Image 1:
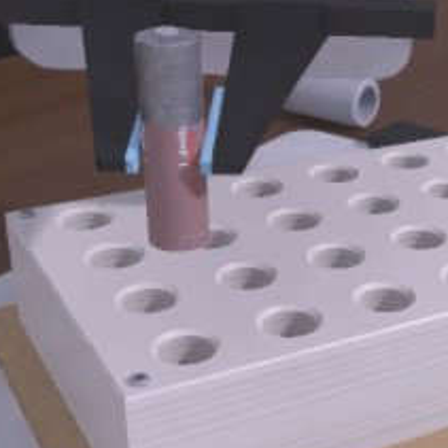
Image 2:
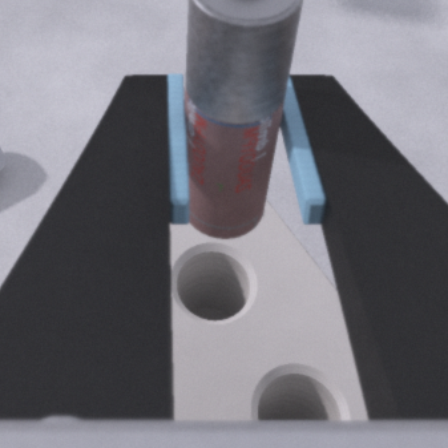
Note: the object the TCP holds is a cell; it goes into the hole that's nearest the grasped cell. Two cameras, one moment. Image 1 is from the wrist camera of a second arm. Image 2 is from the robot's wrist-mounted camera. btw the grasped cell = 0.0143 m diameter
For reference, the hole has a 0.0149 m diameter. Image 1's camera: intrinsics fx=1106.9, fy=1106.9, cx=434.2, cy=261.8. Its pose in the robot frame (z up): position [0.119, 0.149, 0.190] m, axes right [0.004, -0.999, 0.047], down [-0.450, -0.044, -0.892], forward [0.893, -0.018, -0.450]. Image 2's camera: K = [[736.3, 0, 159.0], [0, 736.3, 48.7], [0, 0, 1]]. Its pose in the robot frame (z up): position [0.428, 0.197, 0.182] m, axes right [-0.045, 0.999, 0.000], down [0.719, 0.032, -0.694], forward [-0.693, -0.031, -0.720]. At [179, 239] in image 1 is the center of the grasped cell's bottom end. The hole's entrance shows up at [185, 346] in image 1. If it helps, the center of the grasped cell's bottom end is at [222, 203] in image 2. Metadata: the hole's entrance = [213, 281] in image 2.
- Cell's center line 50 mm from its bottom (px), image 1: [167, 34]
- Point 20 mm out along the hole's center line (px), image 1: [181, 275]
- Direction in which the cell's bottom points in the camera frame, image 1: [-0.05, 0.89, 0.45]
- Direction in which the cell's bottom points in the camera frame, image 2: [0.00, 0.69, 0.72]
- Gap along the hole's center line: 29.6 mm
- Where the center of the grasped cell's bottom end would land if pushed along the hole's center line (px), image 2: [213, 283]
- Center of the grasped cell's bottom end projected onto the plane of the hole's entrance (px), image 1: [186, 345]
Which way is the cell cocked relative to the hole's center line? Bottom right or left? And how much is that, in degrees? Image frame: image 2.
Right, 0.1 deg
